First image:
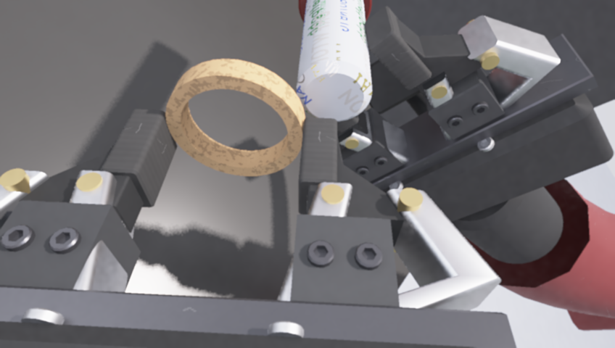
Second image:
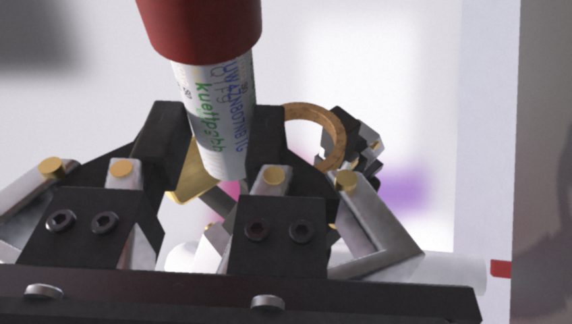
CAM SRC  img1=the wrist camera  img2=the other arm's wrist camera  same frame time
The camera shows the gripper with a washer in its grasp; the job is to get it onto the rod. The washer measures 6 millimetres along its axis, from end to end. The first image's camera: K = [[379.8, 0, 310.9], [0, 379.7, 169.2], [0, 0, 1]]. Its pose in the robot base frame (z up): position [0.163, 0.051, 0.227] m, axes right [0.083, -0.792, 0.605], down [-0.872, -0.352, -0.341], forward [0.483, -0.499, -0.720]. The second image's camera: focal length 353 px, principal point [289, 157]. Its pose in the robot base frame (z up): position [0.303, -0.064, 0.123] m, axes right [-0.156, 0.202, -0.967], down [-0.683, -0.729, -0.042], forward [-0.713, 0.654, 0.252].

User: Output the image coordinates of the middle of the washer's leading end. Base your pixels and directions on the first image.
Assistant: [240, 115]

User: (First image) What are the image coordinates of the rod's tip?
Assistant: [333, 98]

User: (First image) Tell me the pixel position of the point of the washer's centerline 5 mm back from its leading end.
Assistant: [236, 128]

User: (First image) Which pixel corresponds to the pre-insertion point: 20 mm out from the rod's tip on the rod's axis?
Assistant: [333, 158]

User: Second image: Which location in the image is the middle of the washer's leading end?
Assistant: [298, 136]

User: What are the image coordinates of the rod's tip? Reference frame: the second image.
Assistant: [233, 160]

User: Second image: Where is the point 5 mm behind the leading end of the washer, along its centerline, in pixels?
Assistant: [298, 144]

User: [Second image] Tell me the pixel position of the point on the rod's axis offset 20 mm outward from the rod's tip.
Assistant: [239, 191]

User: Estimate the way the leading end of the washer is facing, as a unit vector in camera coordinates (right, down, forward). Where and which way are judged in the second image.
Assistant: [-0.02, -0.57, -0.82]

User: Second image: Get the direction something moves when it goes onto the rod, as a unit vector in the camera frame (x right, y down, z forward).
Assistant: [0.01, -0.59, -0.81]

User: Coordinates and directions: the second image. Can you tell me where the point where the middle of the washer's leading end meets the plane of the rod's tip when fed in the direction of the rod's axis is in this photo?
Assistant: [298, 134]

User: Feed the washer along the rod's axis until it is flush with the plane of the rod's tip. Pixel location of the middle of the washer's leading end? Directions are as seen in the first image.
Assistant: [240, 113]

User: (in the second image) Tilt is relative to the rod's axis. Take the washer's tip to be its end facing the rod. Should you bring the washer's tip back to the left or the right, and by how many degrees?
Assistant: The right, 2.2°

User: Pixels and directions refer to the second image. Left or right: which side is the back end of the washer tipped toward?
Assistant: Right

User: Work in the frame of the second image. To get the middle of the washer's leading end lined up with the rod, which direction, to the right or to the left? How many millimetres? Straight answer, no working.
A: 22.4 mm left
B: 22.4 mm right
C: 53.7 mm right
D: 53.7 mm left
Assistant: A

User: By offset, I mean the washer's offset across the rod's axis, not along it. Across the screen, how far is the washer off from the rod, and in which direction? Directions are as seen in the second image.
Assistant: 22.4 mm to the right

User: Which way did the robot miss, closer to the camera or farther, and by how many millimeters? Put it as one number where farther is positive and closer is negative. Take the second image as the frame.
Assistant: +9.2 mm

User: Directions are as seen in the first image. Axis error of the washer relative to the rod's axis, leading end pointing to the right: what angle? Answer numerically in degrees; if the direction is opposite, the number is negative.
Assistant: 2.0

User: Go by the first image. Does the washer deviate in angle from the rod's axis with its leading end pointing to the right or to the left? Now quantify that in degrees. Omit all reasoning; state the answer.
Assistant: Right, 2.0°
